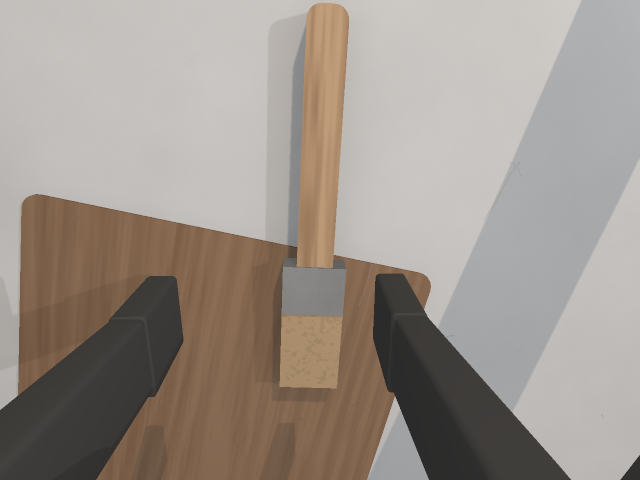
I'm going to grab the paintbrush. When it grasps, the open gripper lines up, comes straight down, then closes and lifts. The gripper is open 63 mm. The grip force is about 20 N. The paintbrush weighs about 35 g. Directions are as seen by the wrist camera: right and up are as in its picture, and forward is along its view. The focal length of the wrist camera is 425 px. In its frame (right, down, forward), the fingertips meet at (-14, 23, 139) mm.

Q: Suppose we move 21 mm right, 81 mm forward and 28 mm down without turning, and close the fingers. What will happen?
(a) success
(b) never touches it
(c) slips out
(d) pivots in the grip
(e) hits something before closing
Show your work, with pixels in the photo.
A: Open fingertips: (273, 338) and (394, 336)
Their height above the table: 15 mm
Way in: clear.
Between the pads: nothing. They close 3 mm short of it.
Answer: b
